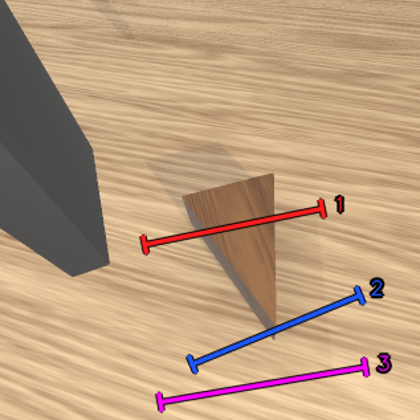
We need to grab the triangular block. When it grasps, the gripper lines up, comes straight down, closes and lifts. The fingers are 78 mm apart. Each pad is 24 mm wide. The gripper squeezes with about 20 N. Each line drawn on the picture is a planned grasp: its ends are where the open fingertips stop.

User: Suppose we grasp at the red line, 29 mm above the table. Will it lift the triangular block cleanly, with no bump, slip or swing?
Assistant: No
